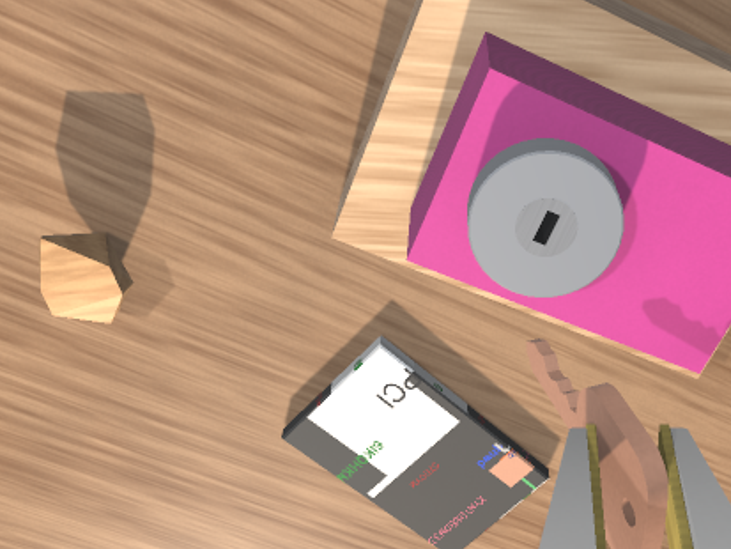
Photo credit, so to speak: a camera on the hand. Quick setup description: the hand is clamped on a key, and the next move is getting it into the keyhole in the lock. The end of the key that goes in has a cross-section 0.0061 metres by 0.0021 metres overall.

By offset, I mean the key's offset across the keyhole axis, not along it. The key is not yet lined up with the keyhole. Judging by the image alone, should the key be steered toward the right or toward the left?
Toward the right

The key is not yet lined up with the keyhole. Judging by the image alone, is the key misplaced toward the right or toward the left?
Toward the left

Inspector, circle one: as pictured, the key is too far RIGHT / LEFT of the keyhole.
Left

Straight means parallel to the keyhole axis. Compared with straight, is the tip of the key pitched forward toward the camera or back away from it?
The tip is pitched forward toward the camera.

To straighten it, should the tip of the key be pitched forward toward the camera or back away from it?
The tip should be pitched back away from the camera.

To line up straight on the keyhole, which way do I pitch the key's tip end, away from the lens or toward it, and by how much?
Away from the lens, 13°

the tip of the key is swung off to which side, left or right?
left

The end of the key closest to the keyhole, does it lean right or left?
It leans left.

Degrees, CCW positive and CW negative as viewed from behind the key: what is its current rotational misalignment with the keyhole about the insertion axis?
25°

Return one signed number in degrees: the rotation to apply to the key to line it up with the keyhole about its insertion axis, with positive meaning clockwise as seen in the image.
25

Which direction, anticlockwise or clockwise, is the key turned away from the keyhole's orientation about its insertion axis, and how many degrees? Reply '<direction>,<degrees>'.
anticlockwise,25
